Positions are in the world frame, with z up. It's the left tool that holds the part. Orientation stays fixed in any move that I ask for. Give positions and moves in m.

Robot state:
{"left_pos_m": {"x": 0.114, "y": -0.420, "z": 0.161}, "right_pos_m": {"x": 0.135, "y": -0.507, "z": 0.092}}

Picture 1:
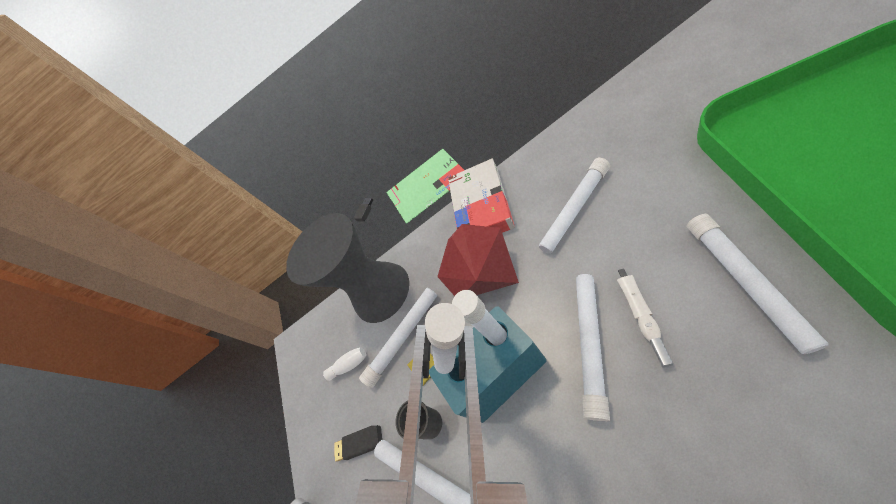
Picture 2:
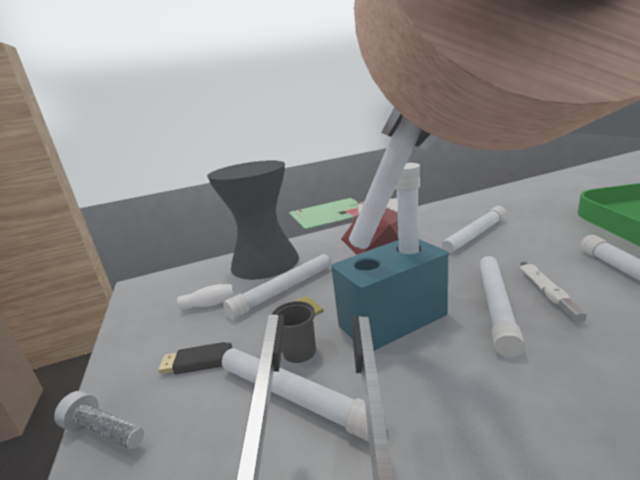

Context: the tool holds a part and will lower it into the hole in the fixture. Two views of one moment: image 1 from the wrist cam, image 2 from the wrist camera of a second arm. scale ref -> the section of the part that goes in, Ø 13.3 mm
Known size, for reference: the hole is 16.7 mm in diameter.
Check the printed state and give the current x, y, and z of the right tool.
{"x": 0.135, "y": -0.507, "z": 0.092}
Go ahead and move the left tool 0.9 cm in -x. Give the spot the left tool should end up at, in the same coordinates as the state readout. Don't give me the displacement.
{"x": 0.105, "y": -0.420, "z": 0.161}
